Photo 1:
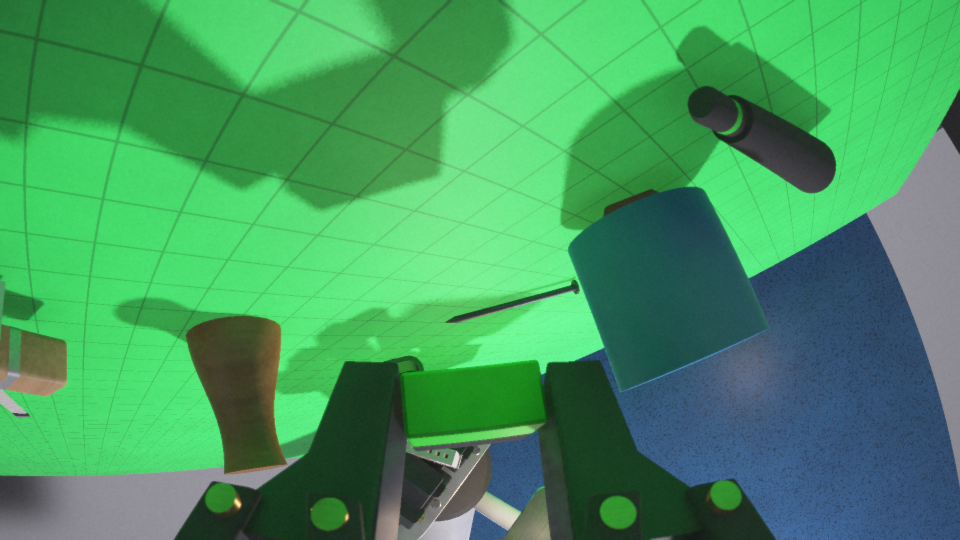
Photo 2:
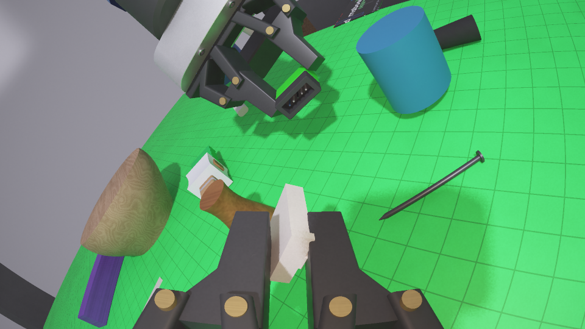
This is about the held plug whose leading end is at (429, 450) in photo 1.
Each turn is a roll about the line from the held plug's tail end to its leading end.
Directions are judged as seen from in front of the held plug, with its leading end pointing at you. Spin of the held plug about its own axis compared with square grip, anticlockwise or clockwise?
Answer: Anticlockwise
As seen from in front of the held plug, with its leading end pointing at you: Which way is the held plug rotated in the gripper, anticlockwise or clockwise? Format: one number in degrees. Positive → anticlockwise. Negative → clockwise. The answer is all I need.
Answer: 19
